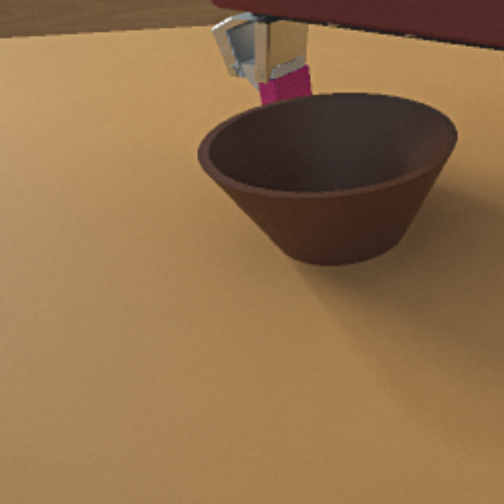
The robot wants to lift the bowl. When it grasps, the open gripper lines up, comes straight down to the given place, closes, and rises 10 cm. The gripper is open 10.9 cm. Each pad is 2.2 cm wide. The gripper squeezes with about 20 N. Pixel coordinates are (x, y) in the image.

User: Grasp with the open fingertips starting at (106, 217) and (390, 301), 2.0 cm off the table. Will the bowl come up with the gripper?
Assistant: No
